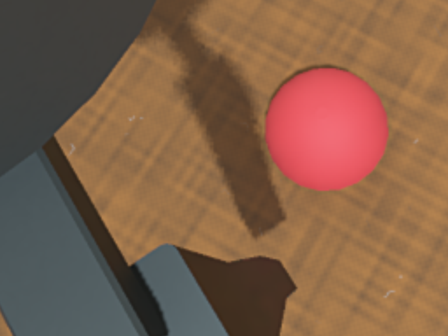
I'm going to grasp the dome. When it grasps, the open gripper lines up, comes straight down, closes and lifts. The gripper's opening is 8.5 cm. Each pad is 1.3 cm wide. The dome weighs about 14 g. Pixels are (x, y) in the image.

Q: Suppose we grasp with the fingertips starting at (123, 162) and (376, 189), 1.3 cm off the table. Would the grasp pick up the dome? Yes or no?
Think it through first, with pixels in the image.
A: Way in: clear.
The fingers overlap it by 0.3 cm from their tips.
They only catch its edge, so the first finger pushes it aside.
Answer: No
